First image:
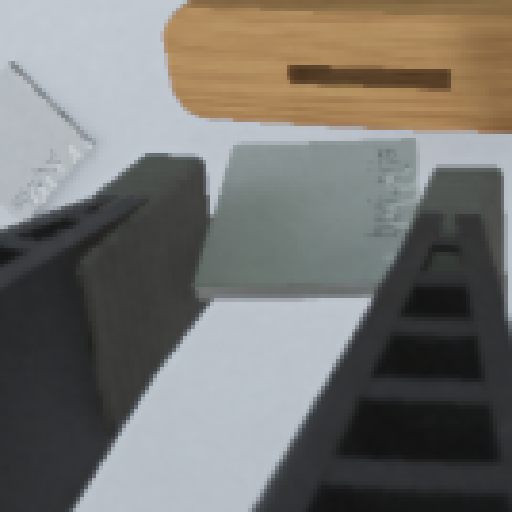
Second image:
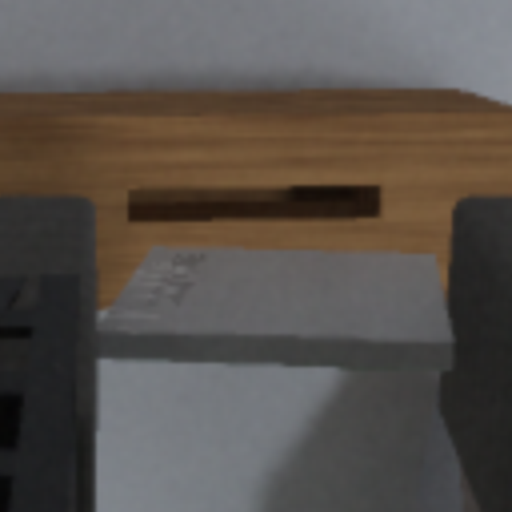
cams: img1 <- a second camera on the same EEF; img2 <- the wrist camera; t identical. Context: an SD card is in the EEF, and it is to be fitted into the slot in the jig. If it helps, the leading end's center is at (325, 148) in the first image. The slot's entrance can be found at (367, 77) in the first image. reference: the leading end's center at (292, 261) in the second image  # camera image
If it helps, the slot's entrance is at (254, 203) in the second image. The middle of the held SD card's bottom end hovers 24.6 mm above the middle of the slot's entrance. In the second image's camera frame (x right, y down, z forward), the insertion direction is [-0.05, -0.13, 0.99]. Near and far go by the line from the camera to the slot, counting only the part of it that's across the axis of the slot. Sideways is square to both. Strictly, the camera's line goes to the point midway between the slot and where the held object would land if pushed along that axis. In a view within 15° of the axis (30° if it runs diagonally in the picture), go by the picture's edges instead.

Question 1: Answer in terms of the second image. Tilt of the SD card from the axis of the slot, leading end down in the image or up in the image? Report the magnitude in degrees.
0°

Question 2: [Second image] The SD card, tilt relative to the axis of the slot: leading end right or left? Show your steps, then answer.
Leading end at (292, 261)
30 mm back along its center line: (273, 343)
If it were straight, that would be at (361, 342)
The difference has a component of 86.3 px left
At about 14.54 px/mm, that's 86.3 / 14.54 = 5.9 mm
Its tail end leans asin(5.9 / 30) = 11° that way, so its leading end points right
=> Right

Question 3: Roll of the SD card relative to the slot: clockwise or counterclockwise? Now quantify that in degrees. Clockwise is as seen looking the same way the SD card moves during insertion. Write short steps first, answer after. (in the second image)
Across its leading end, its midline runs from (153, 258) to (434, 265)
Matched to the slot, that would run from (153, 258) to (434, 264)
So it's rolled about 0°
=> 0°

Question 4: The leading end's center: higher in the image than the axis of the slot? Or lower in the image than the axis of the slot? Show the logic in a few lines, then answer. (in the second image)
Leading end at (292, 261), slot at (254, 203)
Gap along the axis ≈ 24.6 mm
Pushed straight in, it lands at (253, 217)
Its miss has a component of 13.3 px down in the image
Scale that way ≈ 9.94 px/mm
Offset = 13.3 / 9.94 = 1.3 mm
=> Lower
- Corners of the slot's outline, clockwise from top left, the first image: (287, 64), (449, 70), (450, 90), (289, 84)
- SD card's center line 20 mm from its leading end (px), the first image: (314, 230)
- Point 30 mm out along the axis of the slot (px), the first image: (314, 177)
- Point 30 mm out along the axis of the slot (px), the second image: (303, 257)
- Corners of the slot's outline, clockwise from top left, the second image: (128, 188), (379, 185), (379, 218), (129, 222)
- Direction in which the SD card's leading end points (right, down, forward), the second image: [0.15, -0.14, 0.98]
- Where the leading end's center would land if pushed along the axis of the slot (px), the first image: (367, 69)

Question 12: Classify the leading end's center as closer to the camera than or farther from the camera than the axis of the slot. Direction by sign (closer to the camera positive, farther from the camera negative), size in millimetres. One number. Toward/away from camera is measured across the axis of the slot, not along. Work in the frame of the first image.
1.2

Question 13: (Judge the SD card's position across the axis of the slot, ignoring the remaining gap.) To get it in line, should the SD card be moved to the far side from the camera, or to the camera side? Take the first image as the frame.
To the far side from the camera, 1.2 mm.

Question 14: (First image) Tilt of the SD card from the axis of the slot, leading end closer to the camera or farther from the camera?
Farther

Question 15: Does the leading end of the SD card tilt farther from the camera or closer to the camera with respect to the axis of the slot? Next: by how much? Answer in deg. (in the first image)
6° farther
